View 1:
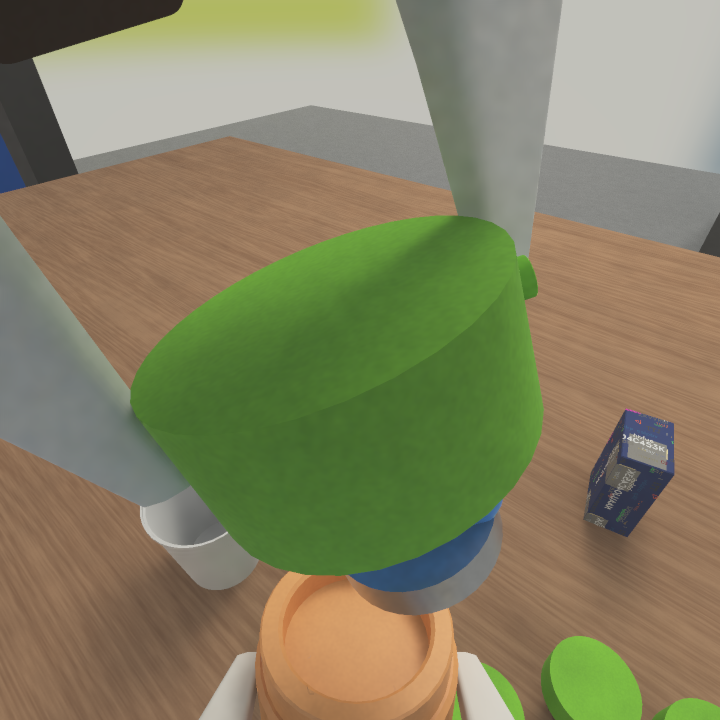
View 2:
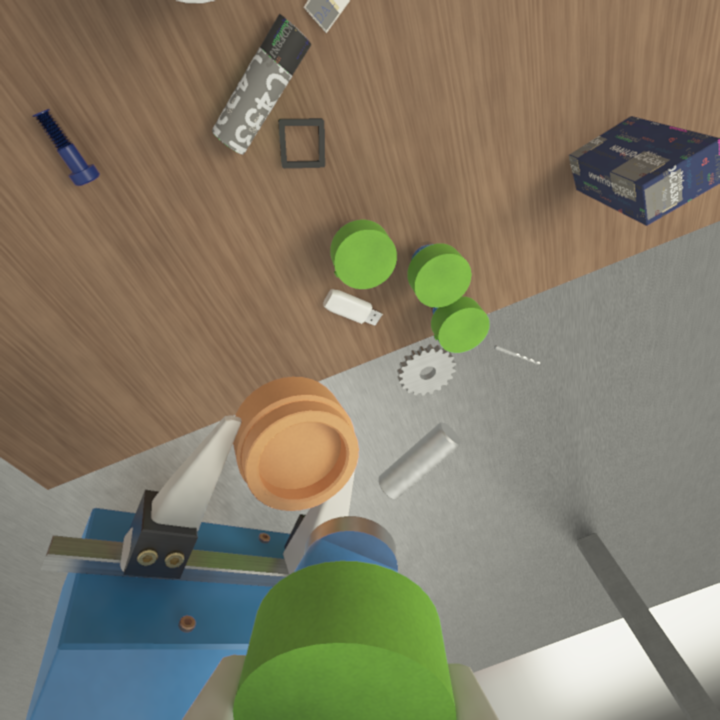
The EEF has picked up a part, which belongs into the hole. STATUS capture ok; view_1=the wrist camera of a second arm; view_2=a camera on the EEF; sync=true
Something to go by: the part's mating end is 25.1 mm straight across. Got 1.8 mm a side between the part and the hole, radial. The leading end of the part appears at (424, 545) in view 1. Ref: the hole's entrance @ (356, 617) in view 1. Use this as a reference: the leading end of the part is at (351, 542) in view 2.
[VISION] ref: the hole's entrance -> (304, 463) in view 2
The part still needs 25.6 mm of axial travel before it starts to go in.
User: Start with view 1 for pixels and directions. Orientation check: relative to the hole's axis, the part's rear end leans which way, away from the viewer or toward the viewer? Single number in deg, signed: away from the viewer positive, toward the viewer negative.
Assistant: -10
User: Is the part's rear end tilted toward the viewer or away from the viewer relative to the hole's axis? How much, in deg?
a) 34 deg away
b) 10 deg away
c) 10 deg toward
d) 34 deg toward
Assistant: c
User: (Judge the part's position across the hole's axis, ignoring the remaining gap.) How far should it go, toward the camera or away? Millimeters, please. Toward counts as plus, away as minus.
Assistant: -5.8 mm
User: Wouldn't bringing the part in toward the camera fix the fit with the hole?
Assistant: No
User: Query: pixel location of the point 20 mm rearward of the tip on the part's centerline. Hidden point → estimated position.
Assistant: (385, 457)
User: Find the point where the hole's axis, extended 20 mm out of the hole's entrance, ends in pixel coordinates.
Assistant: (356, 539)
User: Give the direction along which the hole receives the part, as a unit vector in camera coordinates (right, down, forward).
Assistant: [0.00, 0.92, 0.39]
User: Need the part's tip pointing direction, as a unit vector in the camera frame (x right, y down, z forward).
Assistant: [0.34, 0.80, 0.49]
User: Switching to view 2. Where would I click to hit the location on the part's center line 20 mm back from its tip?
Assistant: (348, 605)
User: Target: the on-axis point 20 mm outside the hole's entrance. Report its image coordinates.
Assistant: (322, 504)
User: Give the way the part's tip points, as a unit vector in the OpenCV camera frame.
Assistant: [0.02, -0.35, 0.94]
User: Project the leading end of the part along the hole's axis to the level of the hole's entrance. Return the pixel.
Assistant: (324, 486)
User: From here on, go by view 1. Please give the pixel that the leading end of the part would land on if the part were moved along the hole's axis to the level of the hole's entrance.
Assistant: (415, 652)
